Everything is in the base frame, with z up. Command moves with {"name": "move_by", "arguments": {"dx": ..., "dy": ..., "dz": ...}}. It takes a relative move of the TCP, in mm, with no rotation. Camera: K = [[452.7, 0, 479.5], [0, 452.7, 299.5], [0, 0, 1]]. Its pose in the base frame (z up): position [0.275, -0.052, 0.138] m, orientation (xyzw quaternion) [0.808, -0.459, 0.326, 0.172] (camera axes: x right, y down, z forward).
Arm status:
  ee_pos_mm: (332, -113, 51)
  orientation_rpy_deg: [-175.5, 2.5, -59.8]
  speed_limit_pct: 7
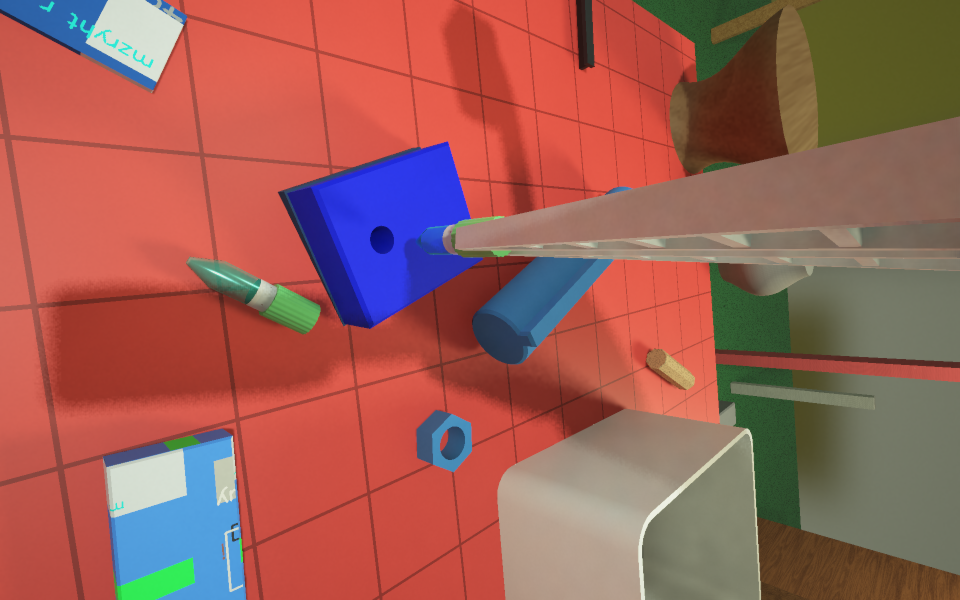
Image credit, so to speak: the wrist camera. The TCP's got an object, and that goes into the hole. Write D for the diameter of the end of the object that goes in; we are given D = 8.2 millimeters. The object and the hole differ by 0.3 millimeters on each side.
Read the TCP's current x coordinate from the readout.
332
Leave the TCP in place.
{"name": "move_by", "arguments": {"dx": 0, "dy": 0, "dz": 0}}
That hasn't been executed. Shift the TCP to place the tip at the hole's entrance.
{"name": "move_by", "arguments": {"dx": -3, "dy": 7, "dz": -9}}
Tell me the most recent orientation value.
[-175.5, 2.5, -59.8]
